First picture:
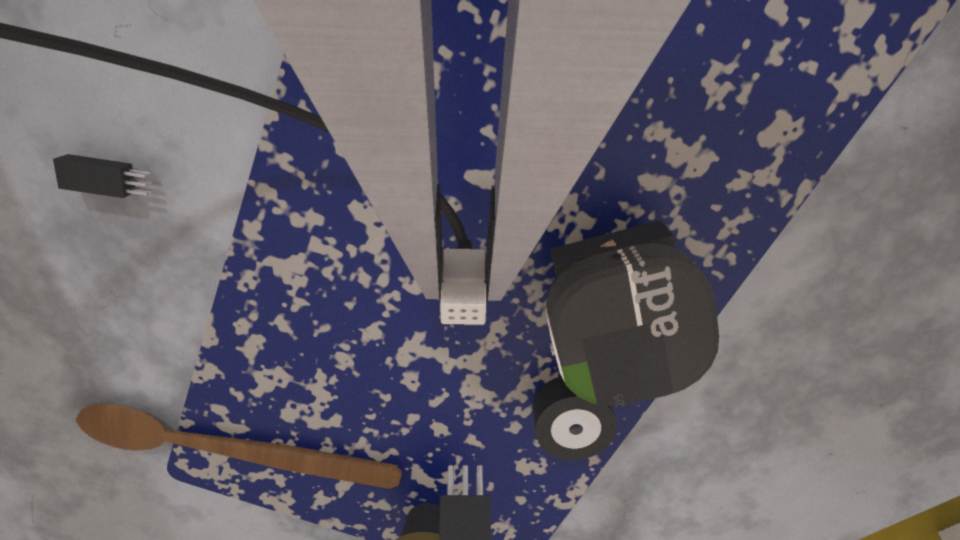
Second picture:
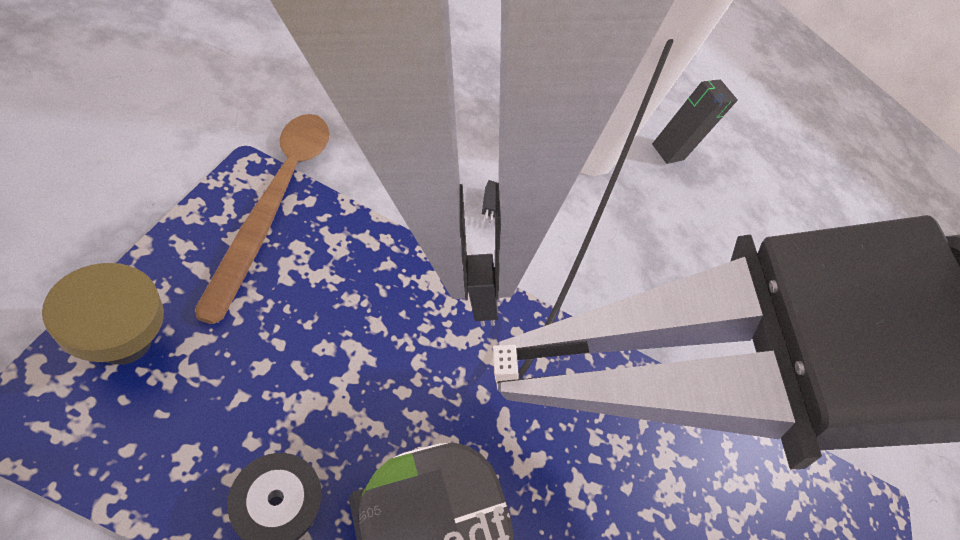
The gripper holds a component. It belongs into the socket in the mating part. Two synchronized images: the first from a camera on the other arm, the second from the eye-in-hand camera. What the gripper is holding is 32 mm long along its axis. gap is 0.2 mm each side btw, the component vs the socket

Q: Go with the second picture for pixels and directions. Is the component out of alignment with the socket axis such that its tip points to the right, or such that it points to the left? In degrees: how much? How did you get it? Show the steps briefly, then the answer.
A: Tip at (487, 315)
30 mm back along its center line: (480, 273)
If it were straight, that would be at (479, 272)
The difference has a component of 1.1 px to the right
At about 3.26 px/mm, that's 1.1 / 3.26 = 0.3 mm
Its tail end leans asin(0.3 / 30) = 1° that way, so its tip points to the left
Final answer: 1° left
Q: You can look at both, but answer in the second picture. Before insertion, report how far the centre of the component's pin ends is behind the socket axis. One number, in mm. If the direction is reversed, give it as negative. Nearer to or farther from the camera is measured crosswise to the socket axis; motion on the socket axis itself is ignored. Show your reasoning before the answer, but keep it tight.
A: The second picture: tip at (487, 315), socket at (505, 358)
The first picture: tip at (465, 469), socket at (463, 315)
Let g be the gap along the axis, d the offset away from the second picture's camera, and s the offset to the right in the second picture
s ≈ -3.7 mm
In the second picture it looks 16.0 mm out along the axis: 0.37 g + 0.93 d + 0.02 s = 16.0
In the first picture it looks 38.0 mm out along the axis: 0.79 g + 0.08 d - 0.6 s = 38.0
Solving: g = 45.4 mm, d = -0.8 mm
Final answer: -0.8
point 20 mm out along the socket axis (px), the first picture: (461, 373)
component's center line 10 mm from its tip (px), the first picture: (465, 511)
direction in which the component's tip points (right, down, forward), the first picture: [-0.01, -0.75, 0.66]
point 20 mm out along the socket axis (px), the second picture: (502, 340)
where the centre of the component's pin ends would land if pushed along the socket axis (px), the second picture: (496, 362)
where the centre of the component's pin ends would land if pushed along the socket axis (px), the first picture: (467, 322)
